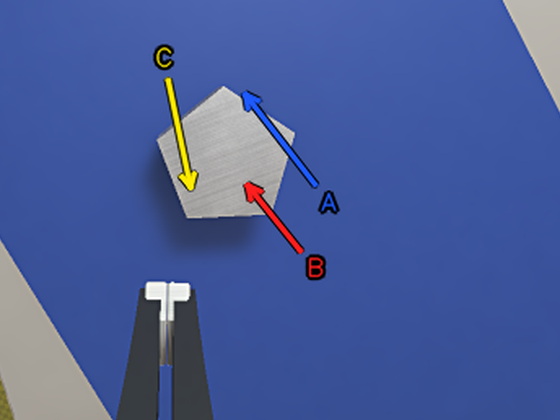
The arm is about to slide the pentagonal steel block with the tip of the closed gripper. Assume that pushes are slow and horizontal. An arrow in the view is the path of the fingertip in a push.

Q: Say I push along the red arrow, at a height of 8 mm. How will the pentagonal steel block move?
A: It slides along with almost no turn.
